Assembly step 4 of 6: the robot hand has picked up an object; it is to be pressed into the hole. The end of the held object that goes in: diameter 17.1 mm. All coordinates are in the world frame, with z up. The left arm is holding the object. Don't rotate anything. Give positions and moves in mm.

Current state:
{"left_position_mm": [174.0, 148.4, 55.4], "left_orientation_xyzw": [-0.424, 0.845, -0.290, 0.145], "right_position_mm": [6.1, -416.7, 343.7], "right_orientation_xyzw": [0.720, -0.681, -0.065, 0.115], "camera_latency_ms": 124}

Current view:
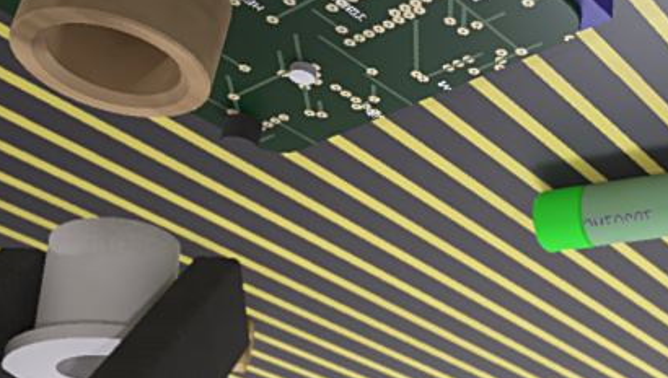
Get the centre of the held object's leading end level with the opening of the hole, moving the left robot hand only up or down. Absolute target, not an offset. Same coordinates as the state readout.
[174.0, 148.4, 32.5]
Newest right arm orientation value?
[0.720, -0.681, -0.065, 0.115]
